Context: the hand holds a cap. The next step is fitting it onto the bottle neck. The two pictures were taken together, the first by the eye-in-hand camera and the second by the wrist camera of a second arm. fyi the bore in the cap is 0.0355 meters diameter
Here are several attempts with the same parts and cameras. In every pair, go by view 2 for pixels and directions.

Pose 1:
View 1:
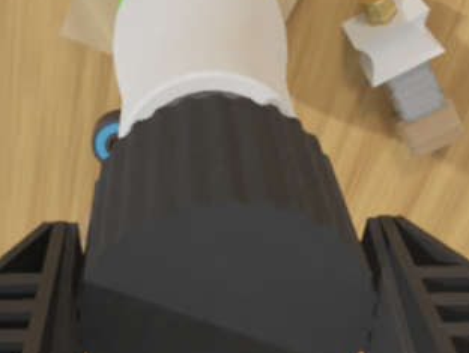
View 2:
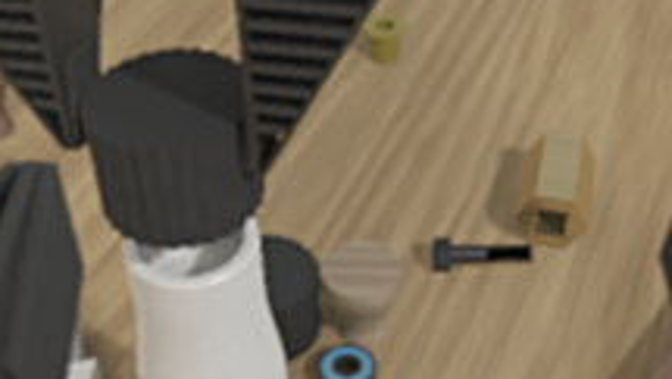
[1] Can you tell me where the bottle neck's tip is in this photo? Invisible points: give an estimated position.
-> [189, 237]

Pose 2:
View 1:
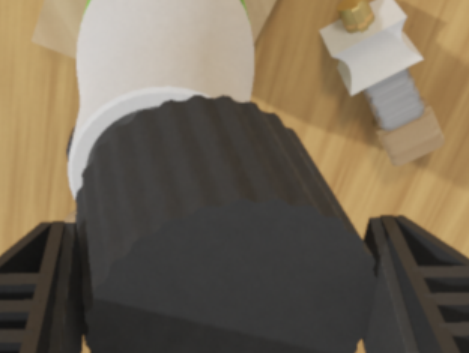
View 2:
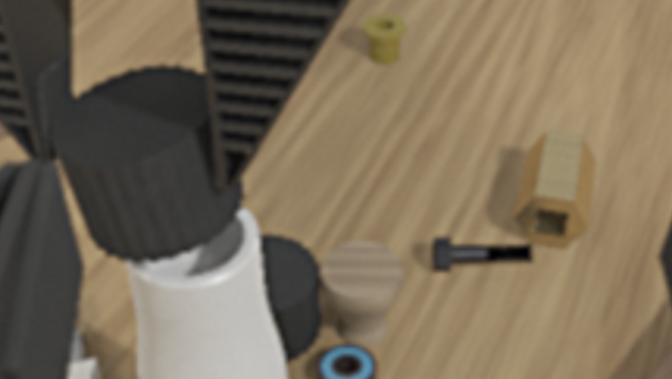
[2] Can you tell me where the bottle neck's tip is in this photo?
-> [189, 237]
